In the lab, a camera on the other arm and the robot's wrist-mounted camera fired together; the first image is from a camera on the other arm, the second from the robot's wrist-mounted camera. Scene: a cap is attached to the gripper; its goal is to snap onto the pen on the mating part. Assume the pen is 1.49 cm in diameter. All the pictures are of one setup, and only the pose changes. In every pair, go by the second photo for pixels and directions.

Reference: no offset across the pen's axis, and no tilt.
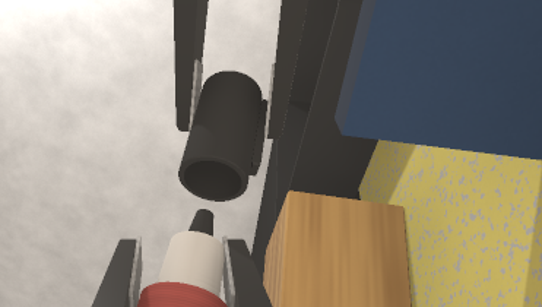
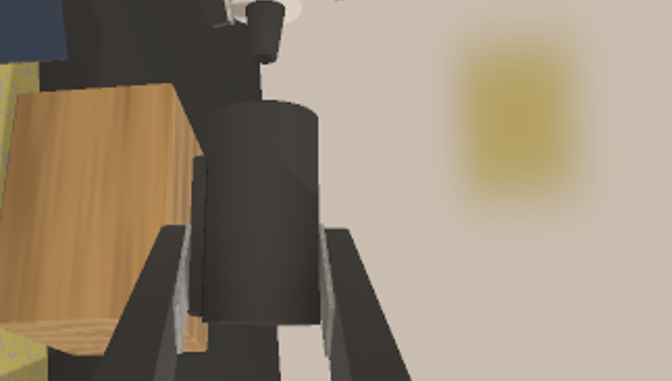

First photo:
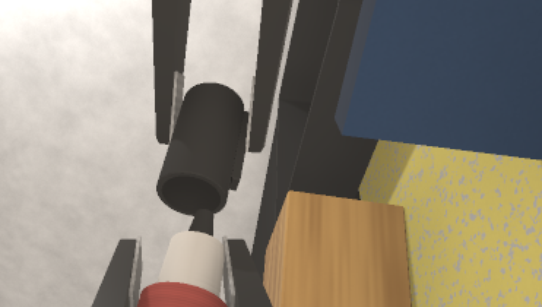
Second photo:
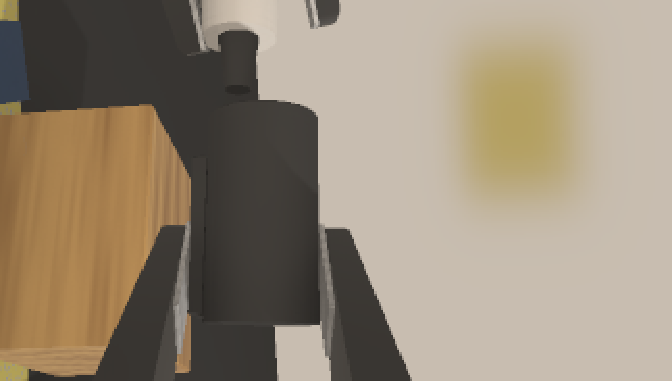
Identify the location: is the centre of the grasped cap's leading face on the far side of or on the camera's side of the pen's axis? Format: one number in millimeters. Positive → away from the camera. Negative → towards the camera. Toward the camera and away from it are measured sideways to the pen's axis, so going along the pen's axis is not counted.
-0.1
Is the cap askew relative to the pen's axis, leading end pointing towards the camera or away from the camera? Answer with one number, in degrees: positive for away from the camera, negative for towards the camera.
0.0
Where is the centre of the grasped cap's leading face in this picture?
(263, 118)
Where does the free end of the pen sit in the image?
(237, 89)

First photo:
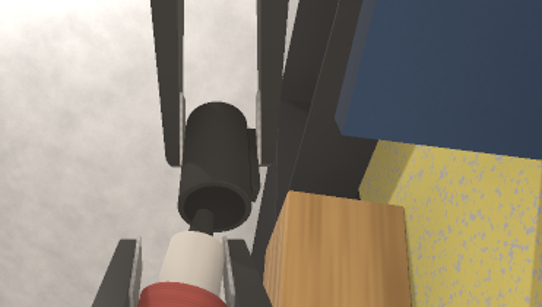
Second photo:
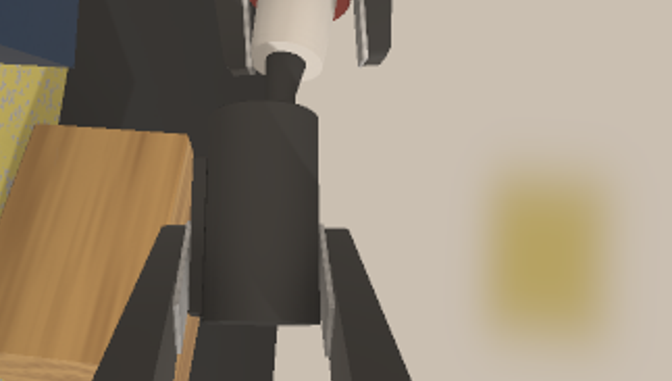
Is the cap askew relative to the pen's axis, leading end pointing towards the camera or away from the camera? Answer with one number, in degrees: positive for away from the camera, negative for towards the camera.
-7.6
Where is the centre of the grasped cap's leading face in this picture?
(263, 118)
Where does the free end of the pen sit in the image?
(277, 110)
